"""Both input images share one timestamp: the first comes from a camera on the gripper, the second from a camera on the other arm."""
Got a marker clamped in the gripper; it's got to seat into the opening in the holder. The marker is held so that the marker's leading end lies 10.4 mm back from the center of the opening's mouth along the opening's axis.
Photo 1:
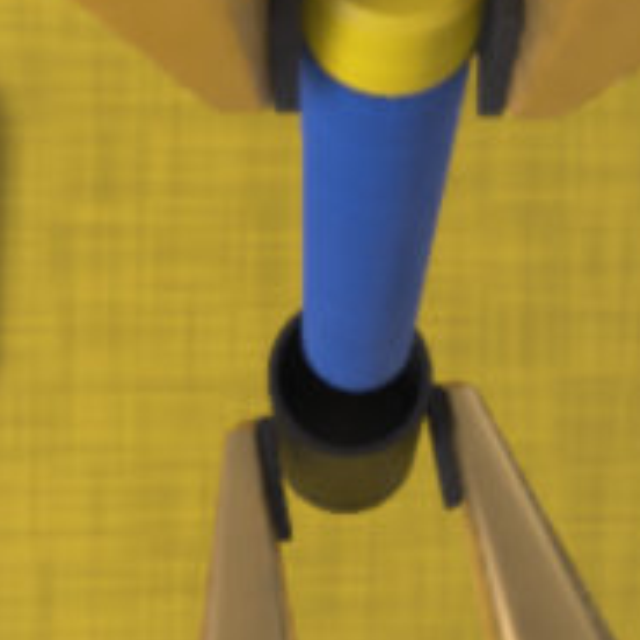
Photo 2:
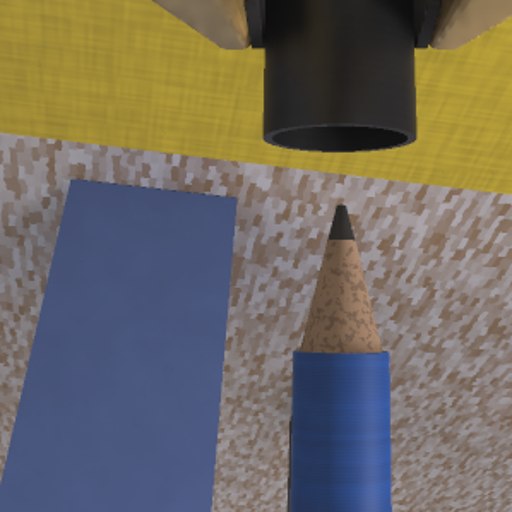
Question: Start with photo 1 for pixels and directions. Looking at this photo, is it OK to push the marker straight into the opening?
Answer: Yes. It's lined up and straight, so slide it straight in.

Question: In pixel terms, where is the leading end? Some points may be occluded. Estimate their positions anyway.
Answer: (353, 373)

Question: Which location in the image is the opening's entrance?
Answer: (350, 373)

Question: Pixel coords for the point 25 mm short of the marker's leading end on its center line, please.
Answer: (358, 327)

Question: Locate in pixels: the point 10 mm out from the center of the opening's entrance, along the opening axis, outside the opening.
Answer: (351, 357)

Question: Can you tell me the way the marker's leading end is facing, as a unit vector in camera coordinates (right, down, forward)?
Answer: [-0.02, 0.37, 0.93]

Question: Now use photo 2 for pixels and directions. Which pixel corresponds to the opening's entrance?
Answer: (339, 139)

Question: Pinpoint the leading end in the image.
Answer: (341, 205)

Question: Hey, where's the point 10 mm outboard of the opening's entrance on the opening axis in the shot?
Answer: (340, 204)

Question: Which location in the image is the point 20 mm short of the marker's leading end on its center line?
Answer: (341, 346)

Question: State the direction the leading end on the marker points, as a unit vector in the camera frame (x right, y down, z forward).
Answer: [0.01, -0.96, 0.28]

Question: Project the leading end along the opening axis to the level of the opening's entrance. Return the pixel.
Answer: (341, 136)

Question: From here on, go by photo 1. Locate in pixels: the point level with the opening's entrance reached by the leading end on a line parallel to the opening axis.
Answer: (352, 390)
